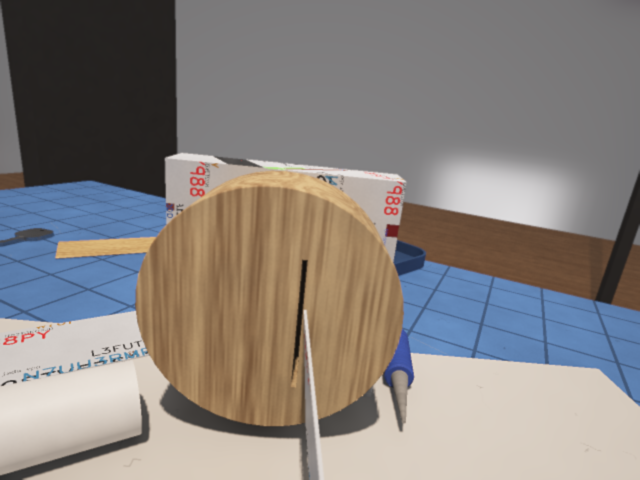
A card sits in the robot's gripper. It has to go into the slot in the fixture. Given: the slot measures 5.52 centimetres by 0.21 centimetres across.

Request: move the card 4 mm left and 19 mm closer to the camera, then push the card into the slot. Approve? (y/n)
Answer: No. Swing the card's rear end 5° left, pivoting on its leading end. Twist it 6° clockwise, as seen from its rear end. Then make that move, and push it straight in.

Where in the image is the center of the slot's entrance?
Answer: (298, 327)

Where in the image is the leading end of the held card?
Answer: (305, 370)

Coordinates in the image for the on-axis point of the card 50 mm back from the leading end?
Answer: (314, 478)

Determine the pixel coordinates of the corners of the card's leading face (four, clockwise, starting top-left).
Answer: (303, 313), (306, 312), (307, 422), (305, 422)

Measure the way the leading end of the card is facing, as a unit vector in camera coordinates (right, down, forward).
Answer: [-0.08, -0.33, 0.94]

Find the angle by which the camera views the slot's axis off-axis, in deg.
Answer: 30°

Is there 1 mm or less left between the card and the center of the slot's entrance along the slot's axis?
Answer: Yes

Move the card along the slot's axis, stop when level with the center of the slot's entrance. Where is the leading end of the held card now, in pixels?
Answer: (305, 369)
